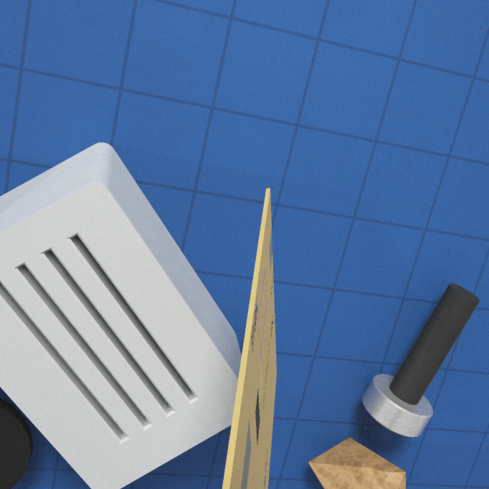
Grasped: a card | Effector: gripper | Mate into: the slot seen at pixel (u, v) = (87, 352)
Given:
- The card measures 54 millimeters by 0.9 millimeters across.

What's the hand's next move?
Tilt the card's rear end 14° to the right and 7° toward the viewer, pivoting on its tip. Roll it 26° anticlockwise, as seen from its rear end. Move the card 46 mm to the left and 14 mm away from the viewer. Then guide it straight in.

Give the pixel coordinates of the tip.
(271, 287)

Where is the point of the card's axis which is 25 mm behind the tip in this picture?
(265, 353)

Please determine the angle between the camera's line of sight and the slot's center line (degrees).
31

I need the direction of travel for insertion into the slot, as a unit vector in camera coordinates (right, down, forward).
[-0.24, -0.35, 0.91]

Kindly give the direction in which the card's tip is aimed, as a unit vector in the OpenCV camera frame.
[0.00, -0.47, 0.88]

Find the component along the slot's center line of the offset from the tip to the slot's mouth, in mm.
7

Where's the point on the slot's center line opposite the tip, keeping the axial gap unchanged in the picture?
(86, 367)

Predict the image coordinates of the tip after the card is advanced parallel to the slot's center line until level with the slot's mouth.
(267, 275)
